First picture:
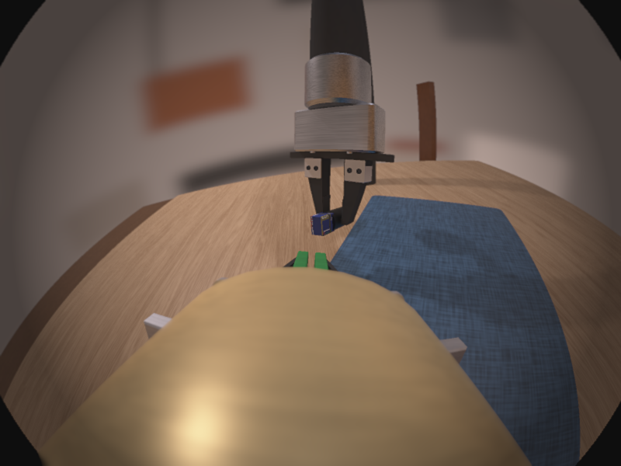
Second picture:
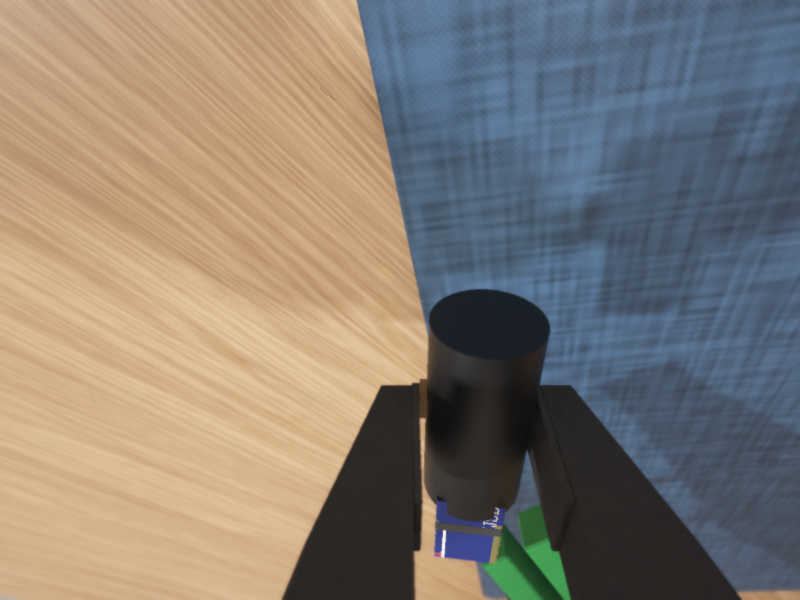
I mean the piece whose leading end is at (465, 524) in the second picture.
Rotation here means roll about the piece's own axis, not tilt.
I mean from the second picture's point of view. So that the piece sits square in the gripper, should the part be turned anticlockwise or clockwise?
Anticlockwise
